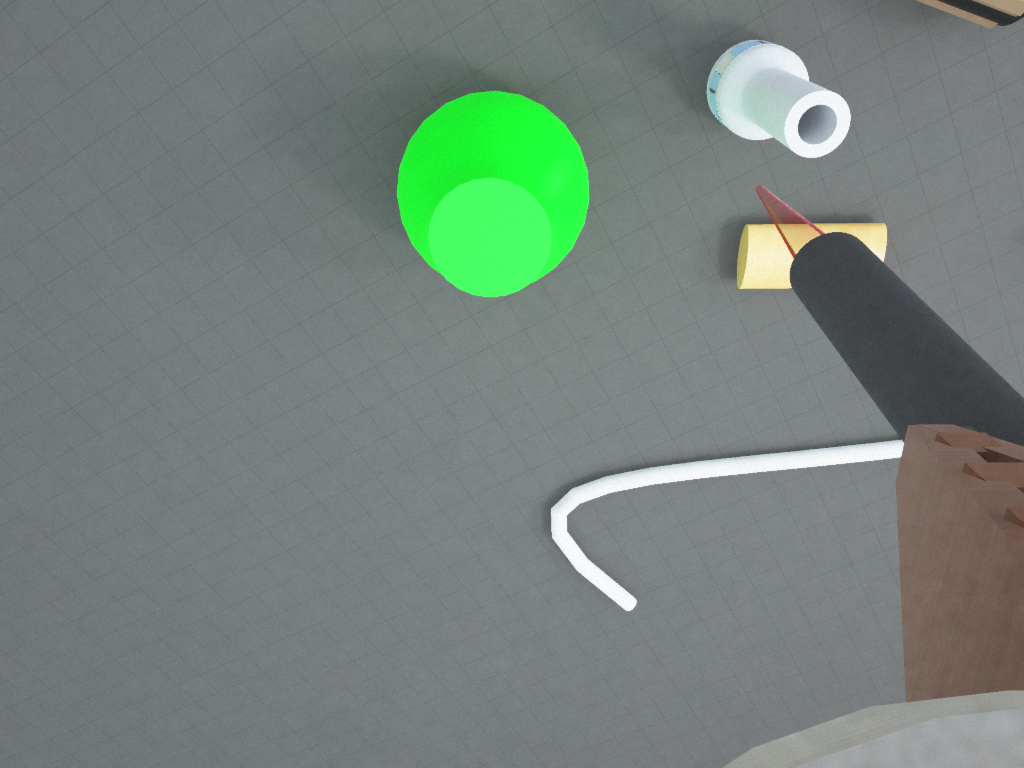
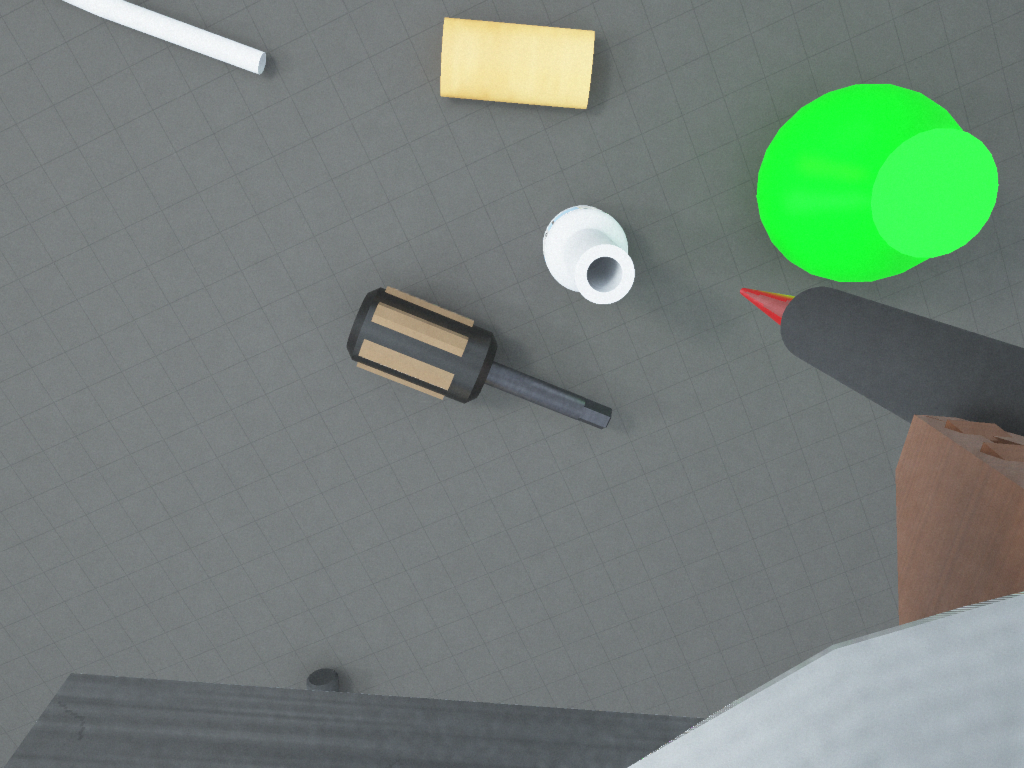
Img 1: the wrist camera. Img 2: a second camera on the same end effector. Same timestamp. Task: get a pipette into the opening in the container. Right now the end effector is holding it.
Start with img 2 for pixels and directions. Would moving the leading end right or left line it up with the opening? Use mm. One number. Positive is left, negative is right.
23.9
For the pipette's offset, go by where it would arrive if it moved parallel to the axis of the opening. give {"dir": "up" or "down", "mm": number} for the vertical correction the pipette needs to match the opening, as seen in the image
{"dir": "down", "mm": 2.6}
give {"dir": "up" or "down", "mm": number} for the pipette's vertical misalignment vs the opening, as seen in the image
{"dir": "up", "mm": 2.6}
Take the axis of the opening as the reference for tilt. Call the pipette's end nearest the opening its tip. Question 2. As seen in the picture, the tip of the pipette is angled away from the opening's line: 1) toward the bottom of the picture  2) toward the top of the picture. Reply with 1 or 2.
1
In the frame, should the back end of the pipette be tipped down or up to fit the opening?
down
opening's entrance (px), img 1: (817, 124)
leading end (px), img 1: (759, 188)
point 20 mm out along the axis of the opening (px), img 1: (849, 143)
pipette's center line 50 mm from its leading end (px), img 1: (856, 300)
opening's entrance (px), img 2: (604, 274)
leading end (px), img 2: (743, 291)
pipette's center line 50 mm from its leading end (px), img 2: (848, 337)
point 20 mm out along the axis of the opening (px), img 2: (615, 288)
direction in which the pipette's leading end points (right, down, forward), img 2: [-0.01, -0.25, 0.97]
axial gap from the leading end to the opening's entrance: 38.2 mm
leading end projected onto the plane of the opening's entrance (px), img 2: (698, 264)
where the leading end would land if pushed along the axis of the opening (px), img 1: (714, 145)
